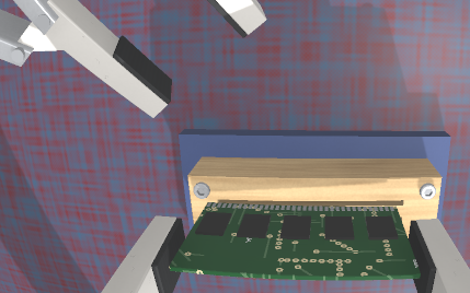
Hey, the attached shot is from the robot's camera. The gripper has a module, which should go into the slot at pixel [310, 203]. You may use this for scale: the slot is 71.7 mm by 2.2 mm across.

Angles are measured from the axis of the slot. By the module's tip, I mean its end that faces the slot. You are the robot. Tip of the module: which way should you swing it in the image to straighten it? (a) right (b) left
b
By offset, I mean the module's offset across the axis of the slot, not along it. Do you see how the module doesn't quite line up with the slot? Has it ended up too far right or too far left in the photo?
It's ended up too far left.
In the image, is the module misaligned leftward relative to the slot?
Yes
